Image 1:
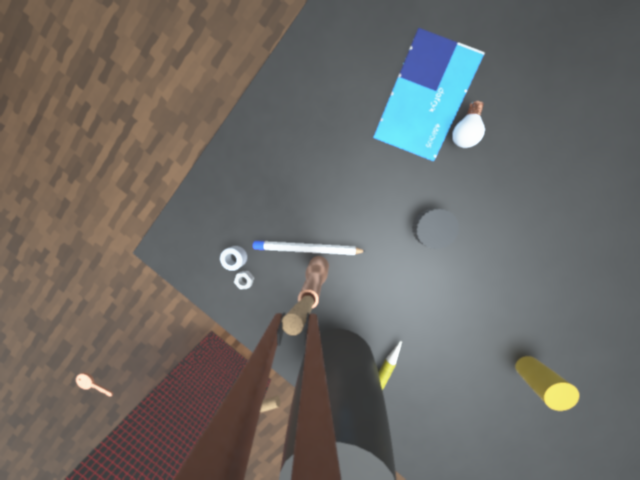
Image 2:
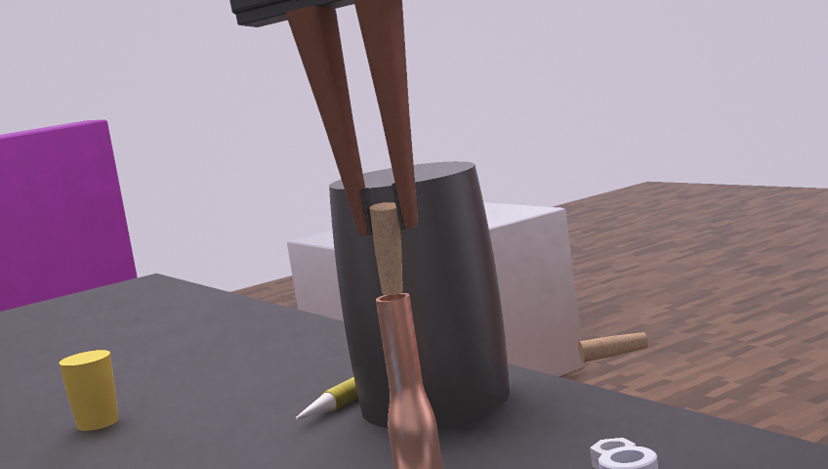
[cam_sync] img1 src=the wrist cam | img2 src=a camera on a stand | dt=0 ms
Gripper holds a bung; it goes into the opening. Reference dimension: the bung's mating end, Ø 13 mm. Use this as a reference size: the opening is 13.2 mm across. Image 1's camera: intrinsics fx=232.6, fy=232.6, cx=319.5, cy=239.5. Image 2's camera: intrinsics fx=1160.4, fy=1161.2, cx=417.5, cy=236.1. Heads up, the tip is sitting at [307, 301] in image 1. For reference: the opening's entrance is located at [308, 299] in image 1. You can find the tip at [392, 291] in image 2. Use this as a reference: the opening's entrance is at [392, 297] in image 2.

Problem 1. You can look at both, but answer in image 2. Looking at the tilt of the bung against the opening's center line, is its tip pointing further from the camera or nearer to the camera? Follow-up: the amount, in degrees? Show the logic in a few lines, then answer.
If it were straight, the bung would be seen about 78° from end-on
It's seen about 70° from end-on
Its back end leans 78 - 70 = 8° nearer to the camera, so its tip points further from the camera
Answer: Further, 8°

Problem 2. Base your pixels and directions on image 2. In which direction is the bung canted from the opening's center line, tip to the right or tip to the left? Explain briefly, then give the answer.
Tip at [392, 291]
30 mm back along its center line: [386, 232]
If it were straight, that would be at [383, 231]
The difference has a component of 3.2 px to the right
At about 2.08 px/mm, that's 3.2 / 2.08 = 1.5 mm
Its back end leans asin(1.5 / 30) = 3° that way, so its tip points to the left
Answer: Left

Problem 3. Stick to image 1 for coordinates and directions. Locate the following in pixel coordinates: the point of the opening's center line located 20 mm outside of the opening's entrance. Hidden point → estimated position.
[304, 310]

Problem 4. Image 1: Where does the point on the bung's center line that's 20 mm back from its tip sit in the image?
[301, 310]

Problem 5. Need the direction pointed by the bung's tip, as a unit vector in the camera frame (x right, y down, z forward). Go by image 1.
[0.17, -0.07, 0.98]

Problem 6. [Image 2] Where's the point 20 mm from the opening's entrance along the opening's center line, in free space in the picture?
[386, 257]

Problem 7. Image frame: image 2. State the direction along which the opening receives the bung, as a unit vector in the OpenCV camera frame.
[0.14, 0.97, 0.17]

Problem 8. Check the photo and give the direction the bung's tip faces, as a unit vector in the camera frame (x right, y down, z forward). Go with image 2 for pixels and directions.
[0.09, 0.95, 0.29]

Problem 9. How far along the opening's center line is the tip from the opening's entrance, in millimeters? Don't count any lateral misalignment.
2.6 mm

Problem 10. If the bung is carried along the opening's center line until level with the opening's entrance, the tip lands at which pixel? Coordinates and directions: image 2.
[393, 296]

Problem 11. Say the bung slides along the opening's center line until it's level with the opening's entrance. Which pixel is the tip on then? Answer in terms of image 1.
[308, 300]
